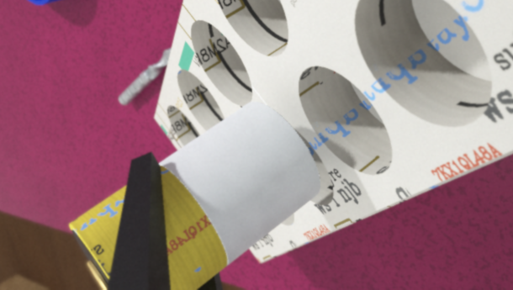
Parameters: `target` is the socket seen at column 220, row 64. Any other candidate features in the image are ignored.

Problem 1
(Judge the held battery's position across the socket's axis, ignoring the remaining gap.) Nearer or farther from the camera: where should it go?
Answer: farther

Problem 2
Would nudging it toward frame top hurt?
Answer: No
